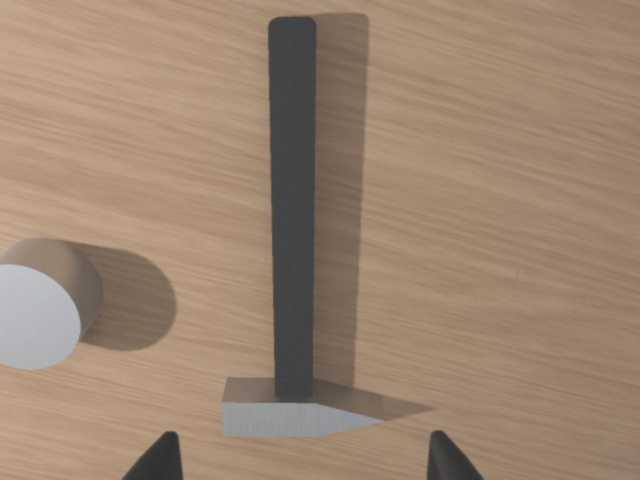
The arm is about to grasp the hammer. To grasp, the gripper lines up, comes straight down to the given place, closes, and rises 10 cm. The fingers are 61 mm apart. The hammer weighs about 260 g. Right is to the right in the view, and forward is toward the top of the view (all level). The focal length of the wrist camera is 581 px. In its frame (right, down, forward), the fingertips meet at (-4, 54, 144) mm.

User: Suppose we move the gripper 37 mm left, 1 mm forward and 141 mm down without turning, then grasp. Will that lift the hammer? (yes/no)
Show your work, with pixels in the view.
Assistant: Open fingertips: (166, 237) and (296, 237)
Their height above the table: 6 mm
Way in: a finger hits the hammer at (296, 230).
Answer: no

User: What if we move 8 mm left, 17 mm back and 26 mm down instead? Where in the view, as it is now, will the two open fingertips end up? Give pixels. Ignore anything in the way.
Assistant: (179, 438) and (382, 437)

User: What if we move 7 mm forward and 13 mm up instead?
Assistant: (165, 474) and (440, 473)

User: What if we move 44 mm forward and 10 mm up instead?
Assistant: (150, 323) and (452, 322)

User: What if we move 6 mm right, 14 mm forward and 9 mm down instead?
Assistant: (208, 387) and (449, 387)
